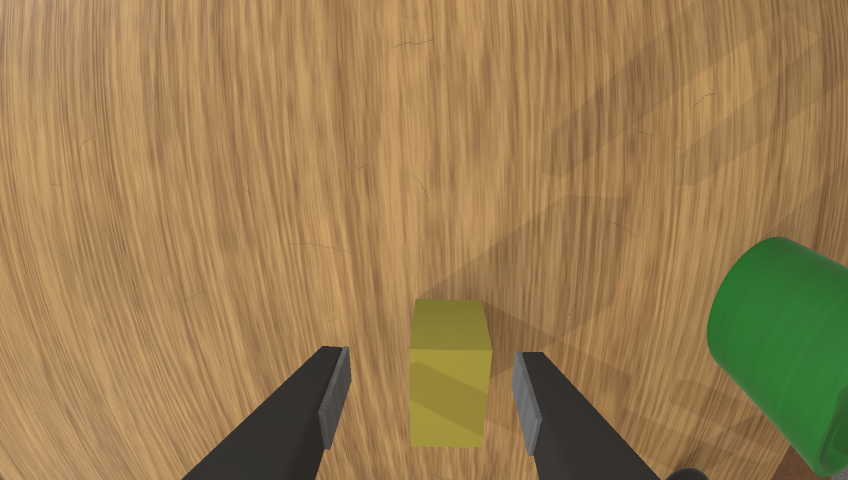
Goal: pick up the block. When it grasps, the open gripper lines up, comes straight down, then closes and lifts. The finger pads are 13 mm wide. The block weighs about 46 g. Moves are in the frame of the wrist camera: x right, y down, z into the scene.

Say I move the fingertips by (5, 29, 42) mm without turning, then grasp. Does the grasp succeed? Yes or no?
Yes

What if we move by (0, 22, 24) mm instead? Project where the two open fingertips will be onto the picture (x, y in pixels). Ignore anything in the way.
(362, 399) and (496, 403)
